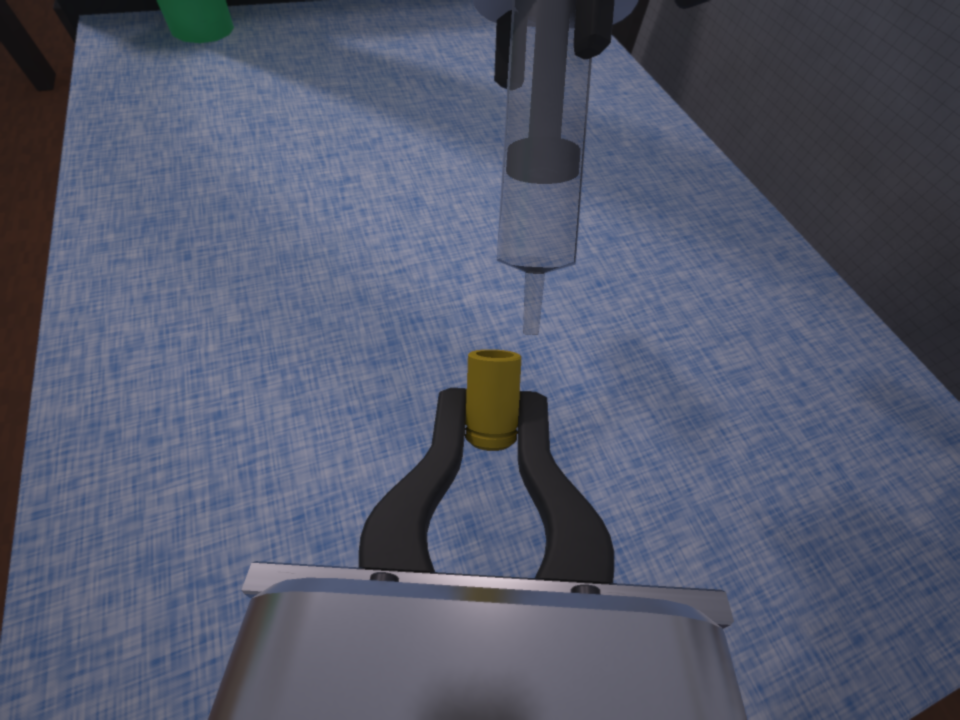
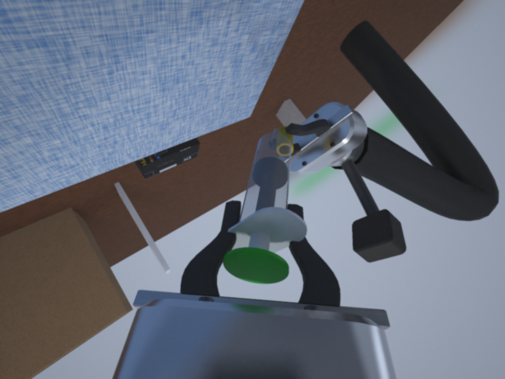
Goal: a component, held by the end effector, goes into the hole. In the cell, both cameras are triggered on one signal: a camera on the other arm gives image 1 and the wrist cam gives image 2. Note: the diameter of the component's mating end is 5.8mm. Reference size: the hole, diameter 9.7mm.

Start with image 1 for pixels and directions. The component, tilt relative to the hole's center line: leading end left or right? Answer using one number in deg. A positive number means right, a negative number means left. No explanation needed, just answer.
-1

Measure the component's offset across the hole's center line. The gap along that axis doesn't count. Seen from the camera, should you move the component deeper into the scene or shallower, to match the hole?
Shallower

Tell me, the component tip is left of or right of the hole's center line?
right

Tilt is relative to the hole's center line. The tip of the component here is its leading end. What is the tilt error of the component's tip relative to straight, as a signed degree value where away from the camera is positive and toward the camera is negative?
-7°

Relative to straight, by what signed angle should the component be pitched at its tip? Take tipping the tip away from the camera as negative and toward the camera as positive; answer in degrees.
-7°
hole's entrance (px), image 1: (494, 354)
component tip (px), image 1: (530, 334)
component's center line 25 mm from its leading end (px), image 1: (536, 247)
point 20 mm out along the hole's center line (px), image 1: (498, 274)
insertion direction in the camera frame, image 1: [-0.04, 0.98, 0.21]
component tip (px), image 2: (277, 130)
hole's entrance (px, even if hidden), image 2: (284, 150)
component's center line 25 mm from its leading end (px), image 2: (274, 150)
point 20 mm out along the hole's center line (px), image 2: (285, 167)
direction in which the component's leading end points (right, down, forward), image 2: [0.15, -0.69, 0.70]
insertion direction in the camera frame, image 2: [0.08, -0.76, 0.64]
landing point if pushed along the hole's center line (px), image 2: (277, 128)
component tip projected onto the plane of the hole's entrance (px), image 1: (530, 343)
